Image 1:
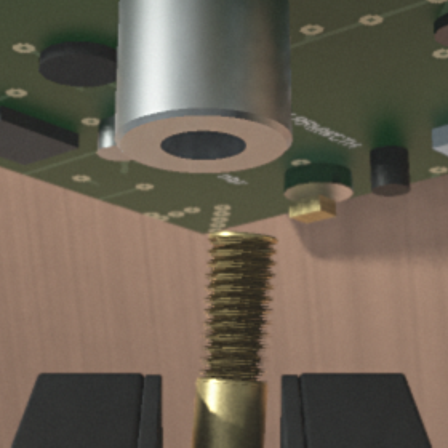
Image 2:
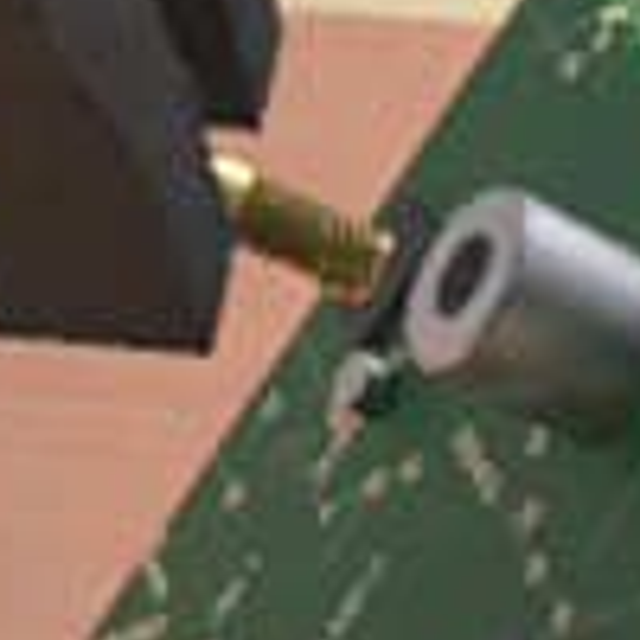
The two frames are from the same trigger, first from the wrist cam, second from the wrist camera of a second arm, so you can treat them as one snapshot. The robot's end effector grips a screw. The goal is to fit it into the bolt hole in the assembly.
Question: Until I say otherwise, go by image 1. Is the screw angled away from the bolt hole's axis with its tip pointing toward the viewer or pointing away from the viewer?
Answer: toward

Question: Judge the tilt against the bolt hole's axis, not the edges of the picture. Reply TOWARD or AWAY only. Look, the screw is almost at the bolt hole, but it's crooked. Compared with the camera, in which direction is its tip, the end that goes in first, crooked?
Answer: TOWARD

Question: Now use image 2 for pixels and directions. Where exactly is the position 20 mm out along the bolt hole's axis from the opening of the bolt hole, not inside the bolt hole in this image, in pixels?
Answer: (202, 137)

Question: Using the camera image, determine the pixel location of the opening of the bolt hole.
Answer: (463, 275)

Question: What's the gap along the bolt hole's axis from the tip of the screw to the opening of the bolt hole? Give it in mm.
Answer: 6.5 mm

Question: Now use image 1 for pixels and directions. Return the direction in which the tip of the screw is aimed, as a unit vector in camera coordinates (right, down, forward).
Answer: [0.08, -0.96, 0.28]

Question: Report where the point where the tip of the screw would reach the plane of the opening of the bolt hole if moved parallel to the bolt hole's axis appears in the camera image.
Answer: (242, 146)

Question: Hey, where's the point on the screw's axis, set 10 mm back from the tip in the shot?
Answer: (232, 385)

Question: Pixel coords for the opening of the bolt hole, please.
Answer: (203, 145)

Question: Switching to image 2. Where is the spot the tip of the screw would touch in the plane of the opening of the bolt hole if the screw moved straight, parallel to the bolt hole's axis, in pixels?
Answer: (455, 313)

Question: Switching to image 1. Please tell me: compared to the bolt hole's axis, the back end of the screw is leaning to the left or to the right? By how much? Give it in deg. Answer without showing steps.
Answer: 5 degrees left

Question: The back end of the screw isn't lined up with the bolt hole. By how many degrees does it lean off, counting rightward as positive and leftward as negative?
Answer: -5°

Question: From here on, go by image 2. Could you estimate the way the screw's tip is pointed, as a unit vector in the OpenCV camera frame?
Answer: [0.89, 0.44, 0.10]

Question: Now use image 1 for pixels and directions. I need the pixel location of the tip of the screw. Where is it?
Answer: (243, 235)

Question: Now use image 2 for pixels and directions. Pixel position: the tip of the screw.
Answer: (370, 269)

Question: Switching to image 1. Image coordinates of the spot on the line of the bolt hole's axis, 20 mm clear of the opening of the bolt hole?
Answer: (201, 438)
